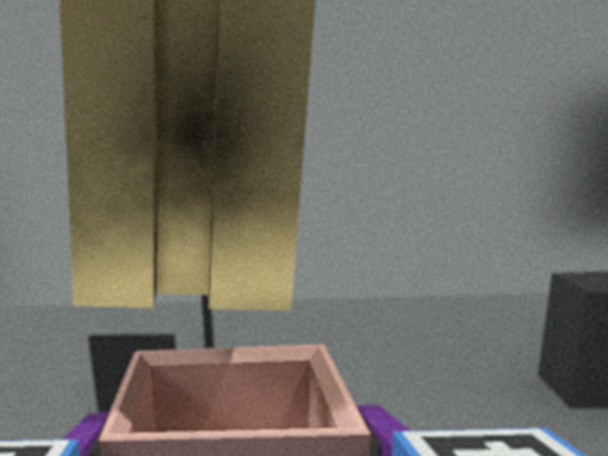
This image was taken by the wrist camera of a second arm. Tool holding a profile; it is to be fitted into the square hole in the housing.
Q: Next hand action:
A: Tilt the profile's back end 4° to the left, pivoting on its tip. Twist it 2° clockwise, as seen from its back end. Shift the profile 6.6 mm to the right and 3.3 mm nearer to the camera. Then push it straight in.
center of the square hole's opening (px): (229, 383)
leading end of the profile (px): (183, 284)
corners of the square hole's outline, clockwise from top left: (149, 355), (309, 349), (341, 421), (125, 427)
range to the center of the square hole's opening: 9.7 cm

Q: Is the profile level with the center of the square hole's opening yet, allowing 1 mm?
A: no
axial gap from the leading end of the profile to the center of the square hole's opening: 16.3 mm
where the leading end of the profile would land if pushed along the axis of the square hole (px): (189, 378)
